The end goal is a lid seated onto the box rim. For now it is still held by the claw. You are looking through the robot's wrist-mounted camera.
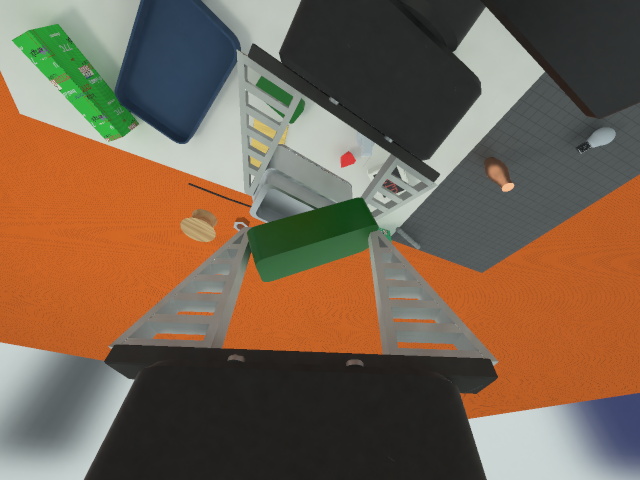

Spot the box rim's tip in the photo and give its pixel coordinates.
(301, 221)
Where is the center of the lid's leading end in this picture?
(307, 226)
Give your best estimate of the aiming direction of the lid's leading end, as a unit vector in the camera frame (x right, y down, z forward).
[-0.35, -0.83, 0.43]
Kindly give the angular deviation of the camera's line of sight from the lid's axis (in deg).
61°
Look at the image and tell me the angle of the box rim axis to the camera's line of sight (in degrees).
41°
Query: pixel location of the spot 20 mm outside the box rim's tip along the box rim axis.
(298, 245)
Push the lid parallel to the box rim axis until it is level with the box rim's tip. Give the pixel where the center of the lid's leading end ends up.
(309, 208)
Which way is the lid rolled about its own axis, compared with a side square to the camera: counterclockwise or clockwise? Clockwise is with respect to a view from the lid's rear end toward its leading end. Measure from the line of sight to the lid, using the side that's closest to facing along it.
Clockwise
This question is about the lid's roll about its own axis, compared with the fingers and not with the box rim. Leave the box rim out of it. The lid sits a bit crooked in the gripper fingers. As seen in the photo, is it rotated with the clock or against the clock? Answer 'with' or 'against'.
with
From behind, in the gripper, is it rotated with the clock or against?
with
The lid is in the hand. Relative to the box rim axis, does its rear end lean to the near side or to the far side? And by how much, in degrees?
Far side, 16°
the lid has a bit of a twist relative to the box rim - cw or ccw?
ccw
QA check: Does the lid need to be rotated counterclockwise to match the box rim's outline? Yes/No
No
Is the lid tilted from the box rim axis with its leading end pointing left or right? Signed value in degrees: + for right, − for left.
-25
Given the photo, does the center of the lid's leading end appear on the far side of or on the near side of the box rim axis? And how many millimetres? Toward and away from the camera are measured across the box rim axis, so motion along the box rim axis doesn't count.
Near side, 10 mm
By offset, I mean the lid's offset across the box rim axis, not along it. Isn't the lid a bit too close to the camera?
Yes
